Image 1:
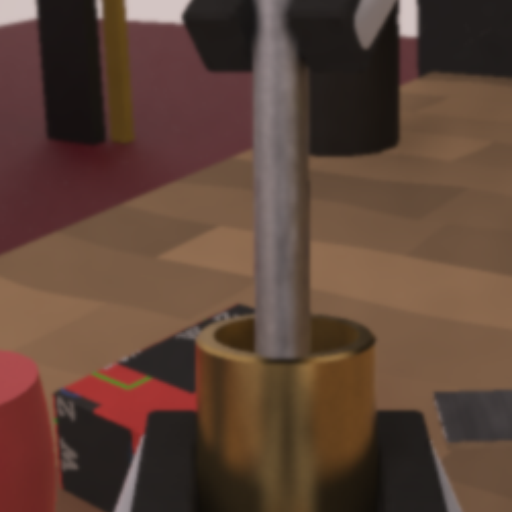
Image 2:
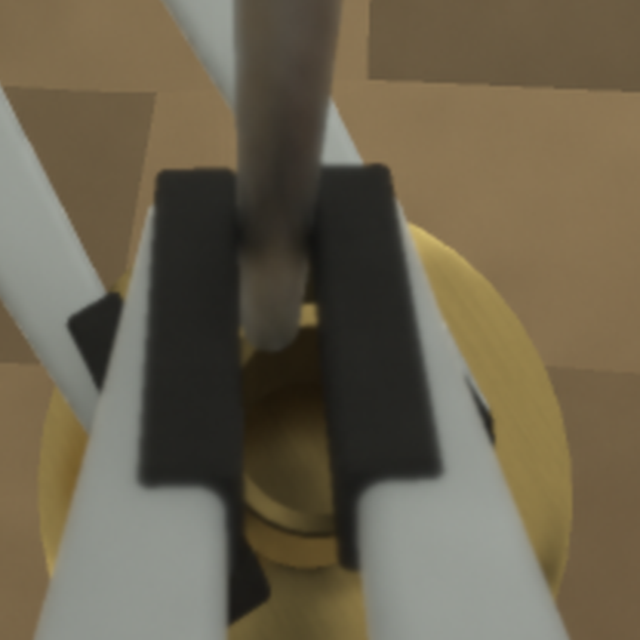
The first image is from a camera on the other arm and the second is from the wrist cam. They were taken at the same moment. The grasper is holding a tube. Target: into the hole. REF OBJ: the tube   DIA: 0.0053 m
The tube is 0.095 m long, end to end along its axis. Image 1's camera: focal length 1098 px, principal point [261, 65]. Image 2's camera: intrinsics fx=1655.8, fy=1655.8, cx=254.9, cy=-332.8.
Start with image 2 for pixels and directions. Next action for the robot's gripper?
Move the tube 4.0 mm right and 7.8 mm down in the image. Then guide it straight in.
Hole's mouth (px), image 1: [285, 333]
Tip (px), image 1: [283, 350]
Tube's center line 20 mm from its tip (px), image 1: [281, 141]
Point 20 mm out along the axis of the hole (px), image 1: [284, 141]
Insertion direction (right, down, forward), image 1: [0.01, 1.00, 0.02]
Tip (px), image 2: [270, 319]
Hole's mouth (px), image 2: [316, 416]
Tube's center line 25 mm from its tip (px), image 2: [273, 251]
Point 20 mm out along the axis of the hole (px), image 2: [325, 375]
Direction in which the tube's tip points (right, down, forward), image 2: [0.00, 0.54, 0.84]
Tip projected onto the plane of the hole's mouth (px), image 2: [270, 321]
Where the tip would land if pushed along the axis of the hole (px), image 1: [283, 358]
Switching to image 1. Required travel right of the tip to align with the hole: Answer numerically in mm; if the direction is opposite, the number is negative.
0.3
